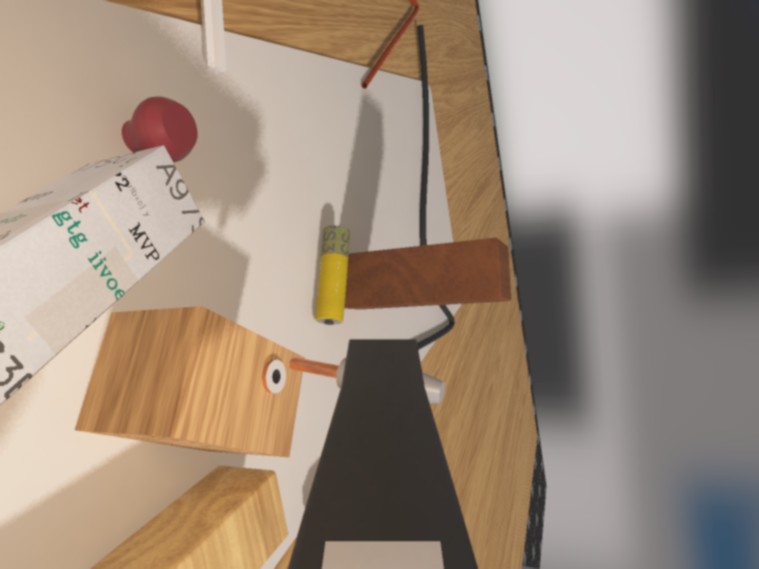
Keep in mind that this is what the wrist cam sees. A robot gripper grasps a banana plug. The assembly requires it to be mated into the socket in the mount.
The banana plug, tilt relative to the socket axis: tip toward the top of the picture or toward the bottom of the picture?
Up
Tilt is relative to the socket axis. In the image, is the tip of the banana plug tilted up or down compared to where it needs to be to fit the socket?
up
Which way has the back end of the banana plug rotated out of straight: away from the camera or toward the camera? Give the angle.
Away from the camera, 5°
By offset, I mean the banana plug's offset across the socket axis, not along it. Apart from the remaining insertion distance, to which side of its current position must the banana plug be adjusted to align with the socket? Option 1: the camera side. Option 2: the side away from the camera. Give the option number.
2
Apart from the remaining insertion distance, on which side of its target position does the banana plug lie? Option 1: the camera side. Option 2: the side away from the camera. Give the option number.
1
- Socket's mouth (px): (276, 376)
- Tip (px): (291, 362)
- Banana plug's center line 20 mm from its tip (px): (349, 374)
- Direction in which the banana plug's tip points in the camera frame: [-0.93, -0.12, 0.34]
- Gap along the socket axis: 6.6 mm
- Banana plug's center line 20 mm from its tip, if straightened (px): (347, 362)
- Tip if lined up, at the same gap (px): (293, 376)
